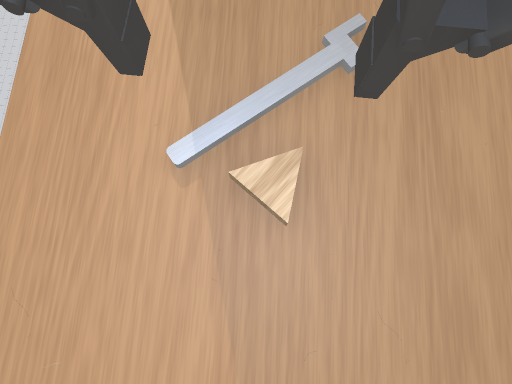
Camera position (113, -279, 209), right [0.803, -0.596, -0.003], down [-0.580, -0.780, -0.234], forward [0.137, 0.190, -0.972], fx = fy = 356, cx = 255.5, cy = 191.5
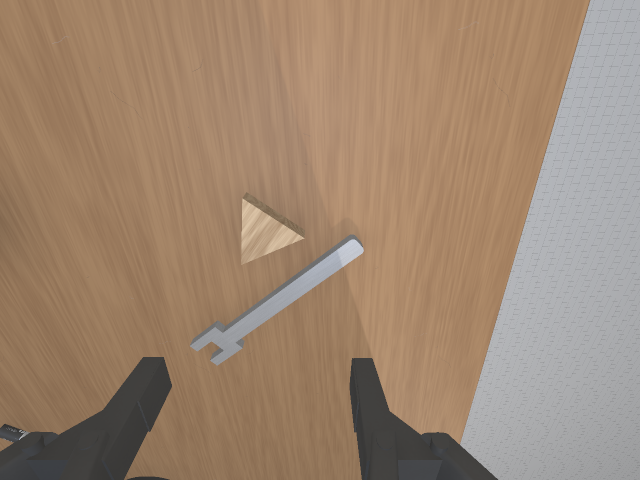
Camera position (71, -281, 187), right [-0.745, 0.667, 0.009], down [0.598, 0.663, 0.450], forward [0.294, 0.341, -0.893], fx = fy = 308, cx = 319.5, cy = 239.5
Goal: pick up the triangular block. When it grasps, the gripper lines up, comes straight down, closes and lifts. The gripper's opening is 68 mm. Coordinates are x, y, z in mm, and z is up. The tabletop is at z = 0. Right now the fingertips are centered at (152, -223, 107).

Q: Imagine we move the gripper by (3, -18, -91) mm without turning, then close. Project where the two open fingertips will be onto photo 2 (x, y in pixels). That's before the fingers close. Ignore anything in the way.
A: (204, 236) and (314, 238)

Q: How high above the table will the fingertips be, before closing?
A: 16 mm

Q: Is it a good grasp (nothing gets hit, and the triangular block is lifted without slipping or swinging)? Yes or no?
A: No
